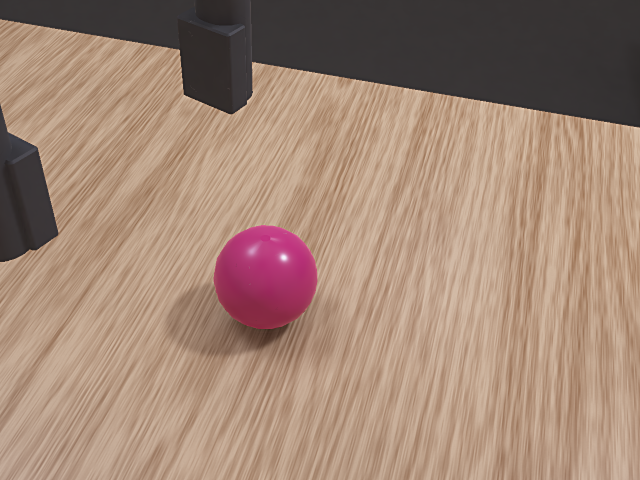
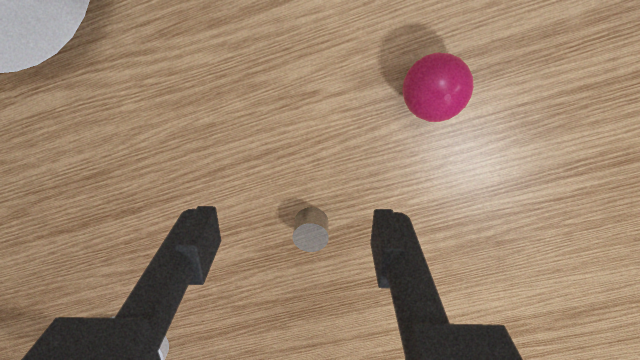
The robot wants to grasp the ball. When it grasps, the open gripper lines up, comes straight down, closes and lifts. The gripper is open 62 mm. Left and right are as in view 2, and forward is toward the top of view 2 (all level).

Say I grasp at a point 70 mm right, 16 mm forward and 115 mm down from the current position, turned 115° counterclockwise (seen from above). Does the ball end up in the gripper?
No
